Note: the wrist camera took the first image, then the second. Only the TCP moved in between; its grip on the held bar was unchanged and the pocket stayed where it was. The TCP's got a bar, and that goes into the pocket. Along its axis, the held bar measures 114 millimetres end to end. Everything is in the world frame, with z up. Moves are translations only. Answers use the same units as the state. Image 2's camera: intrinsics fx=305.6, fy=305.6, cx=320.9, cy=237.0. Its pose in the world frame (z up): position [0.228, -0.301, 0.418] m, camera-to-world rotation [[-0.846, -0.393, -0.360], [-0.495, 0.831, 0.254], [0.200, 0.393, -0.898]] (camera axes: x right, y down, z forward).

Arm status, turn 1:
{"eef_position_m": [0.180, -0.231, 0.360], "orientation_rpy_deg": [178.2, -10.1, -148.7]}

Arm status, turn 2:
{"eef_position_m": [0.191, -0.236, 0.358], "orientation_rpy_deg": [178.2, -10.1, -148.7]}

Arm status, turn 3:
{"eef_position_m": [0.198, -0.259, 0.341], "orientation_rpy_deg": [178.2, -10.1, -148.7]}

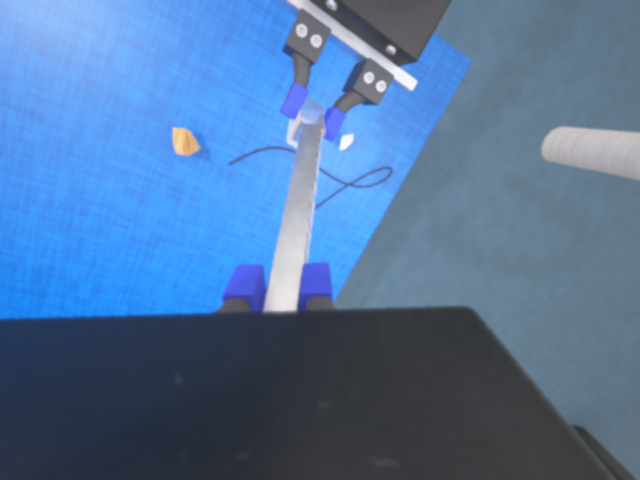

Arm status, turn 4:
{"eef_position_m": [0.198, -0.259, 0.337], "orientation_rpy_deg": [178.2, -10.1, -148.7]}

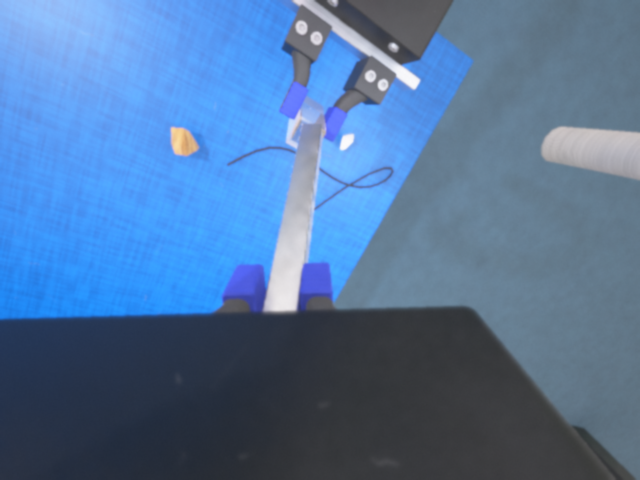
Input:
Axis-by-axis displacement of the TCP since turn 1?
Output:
[0.018, -0.028, -0.023]
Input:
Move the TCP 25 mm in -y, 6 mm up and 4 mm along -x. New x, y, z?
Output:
[0.194, -0.284, 0.343]
